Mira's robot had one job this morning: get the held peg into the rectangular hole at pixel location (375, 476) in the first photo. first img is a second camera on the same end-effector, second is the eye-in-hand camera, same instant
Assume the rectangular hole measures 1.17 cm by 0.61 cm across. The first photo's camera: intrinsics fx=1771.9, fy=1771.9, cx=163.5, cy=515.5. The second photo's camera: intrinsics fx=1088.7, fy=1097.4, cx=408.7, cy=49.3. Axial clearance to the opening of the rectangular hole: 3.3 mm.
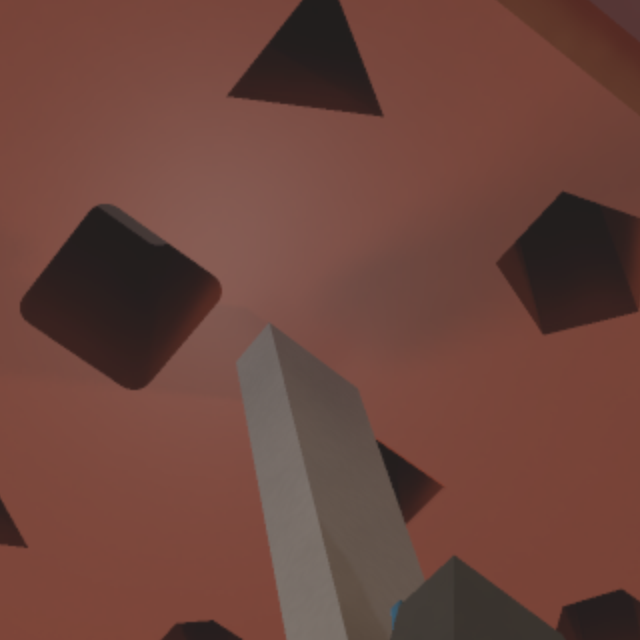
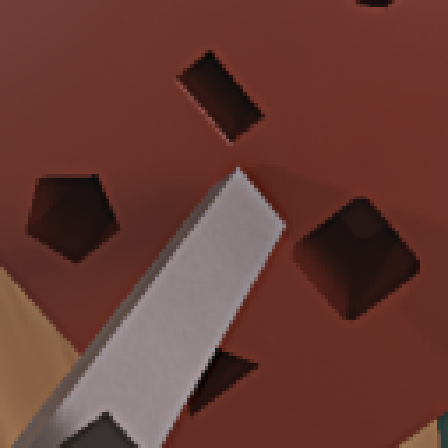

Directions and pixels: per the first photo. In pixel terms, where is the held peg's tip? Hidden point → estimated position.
x=296, y=373
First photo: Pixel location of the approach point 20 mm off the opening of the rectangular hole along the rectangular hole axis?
x=383, y=597
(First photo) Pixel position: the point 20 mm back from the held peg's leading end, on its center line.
x=320, y=461
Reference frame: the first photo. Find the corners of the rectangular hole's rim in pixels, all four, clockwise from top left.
x=348, y=420, x=443, y=487, x=401, y=530, x=306, y=465
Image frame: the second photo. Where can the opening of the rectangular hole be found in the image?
x=220, y=97
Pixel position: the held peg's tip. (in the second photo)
x=250, y=204
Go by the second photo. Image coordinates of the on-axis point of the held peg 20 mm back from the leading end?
x=204, y=272
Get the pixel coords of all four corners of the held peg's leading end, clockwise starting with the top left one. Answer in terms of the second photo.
x=220, y=185, x=239, y=171, x=280, y=223, x=261, y=236
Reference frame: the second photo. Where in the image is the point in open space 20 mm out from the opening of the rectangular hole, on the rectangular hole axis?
x=189, y=135
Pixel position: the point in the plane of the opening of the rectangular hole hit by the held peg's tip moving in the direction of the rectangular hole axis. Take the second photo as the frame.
x=254, y=196
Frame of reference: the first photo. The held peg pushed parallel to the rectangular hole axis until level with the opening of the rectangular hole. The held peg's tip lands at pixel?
x=296, y=356
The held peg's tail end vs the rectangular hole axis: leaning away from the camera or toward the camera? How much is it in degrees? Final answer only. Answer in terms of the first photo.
toward, 7°
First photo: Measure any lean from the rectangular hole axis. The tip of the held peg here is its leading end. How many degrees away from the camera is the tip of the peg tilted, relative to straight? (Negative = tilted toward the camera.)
7°
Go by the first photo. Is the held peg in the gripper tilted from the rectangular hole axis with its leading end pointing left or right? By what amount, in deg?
left, 6°
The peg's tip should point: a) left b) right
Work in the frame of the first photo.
b
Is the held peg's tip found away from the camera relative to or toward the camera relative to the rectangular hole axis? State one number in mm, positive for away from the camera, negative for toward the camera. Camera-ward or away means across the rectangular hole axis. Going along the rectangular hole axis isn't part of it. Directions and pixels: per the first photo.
-13.0
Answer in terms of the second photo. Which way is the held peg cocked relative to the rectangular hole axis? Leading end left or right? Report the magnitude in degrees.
right, 7°
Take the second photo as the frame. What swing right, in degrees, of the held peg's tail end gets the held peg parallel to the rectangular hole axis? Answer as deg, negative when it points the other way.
7
